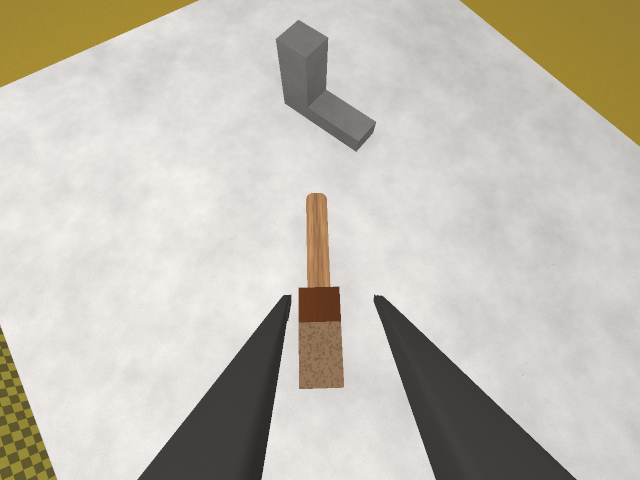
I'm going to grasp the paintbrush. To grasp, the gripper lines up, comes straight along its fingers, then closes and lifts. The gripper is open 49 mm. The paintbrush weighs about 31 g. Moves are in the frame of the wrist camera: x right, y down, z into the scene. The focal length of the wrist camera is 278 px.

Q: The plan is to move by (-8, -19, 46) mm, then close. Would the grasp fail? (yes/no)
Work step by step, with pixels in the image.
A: Open fingertips: (287, 260) and (352, 261)
Their height above the table: 24 mm
Way in: clear.
Between the pads: nothing. They close 12 mm short of it.
Answer: yes
